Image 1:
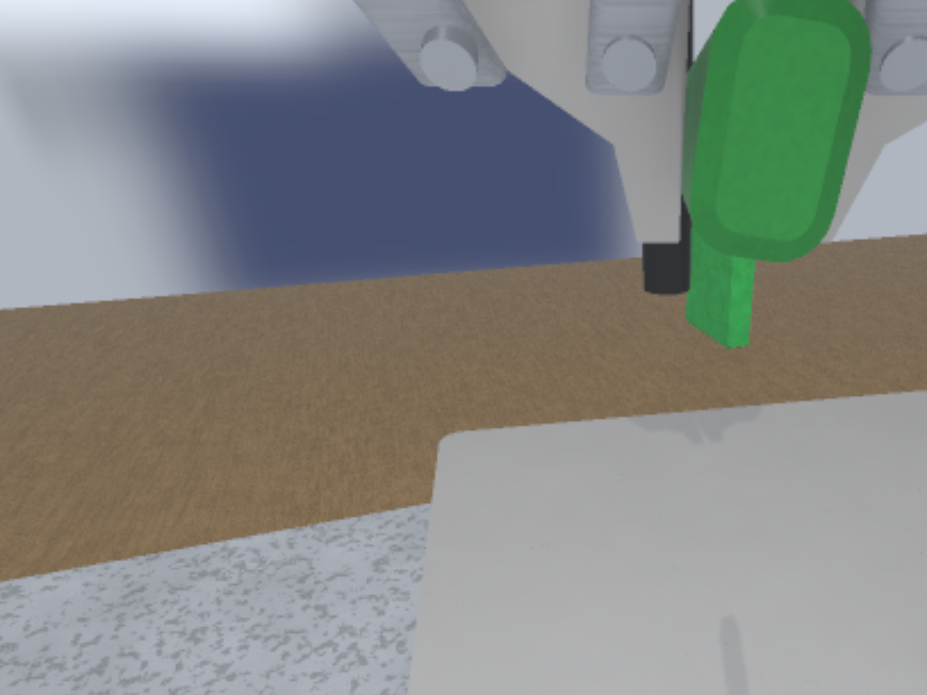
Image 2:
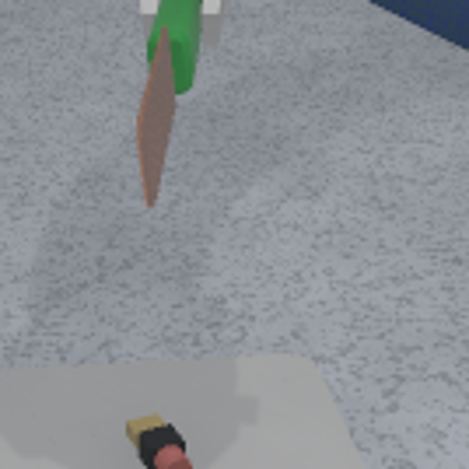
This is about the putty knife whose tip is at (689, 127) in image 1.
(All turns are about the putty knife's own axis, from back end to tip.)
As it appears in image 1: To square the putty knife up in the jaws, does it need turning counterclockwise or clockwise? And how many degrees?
counterclockwise, 7.4°

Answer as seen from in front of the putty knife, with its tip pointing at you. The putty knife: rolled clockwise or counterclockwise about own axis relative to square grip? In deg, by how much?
counterclockwise, 7.4°
